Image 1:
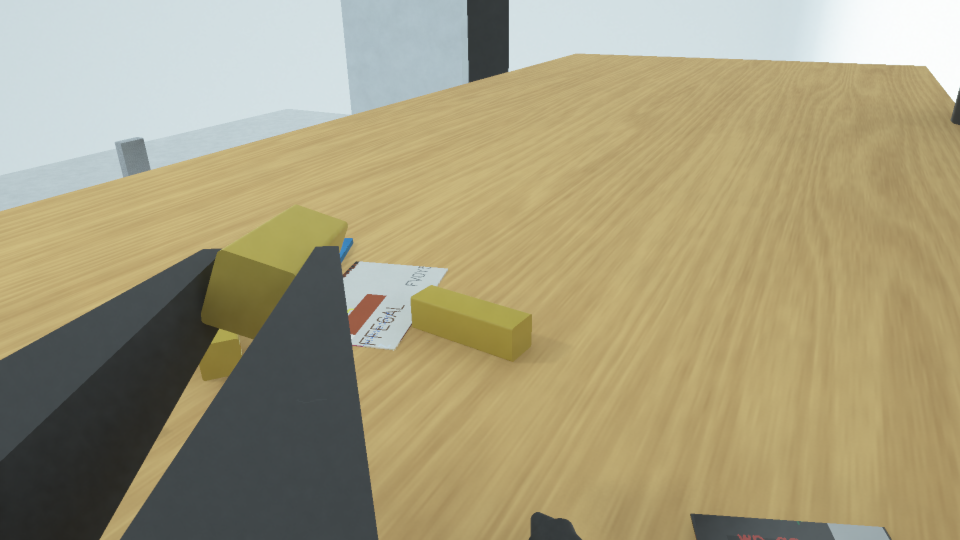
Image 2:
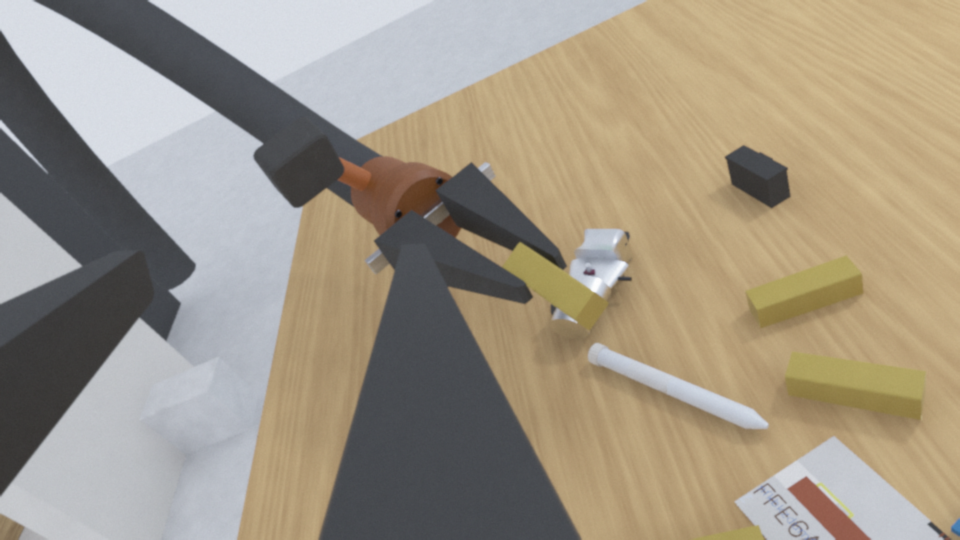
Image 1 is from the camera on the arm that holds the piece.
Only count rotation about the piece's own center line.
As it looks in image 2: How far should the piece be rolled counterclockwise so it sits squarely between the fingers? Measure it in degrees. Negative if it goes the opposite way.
-21

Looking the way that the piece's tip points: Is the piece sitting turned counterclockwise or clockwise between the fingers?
clockwise

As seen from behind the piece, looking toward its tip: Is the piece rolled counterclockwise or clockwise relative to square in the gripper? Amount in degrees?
21° clockwise

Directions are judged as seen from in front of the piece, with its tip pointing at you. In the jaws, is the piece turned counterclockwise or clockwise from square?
counterclockwise
